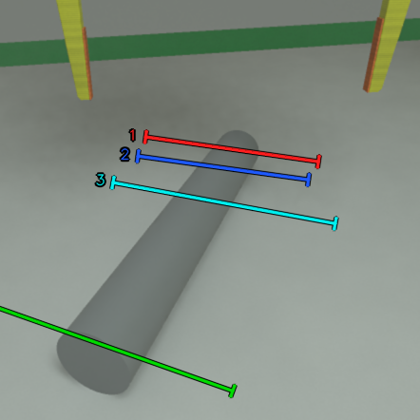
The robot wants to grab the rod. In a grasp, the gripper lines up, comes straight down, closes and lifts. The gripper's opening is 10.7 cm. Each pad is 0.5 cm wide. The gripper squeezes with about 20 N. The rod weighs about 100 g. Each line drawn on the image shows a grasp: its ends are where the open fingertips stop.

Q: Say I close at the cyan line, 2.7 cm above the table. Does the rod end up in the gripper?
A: No.
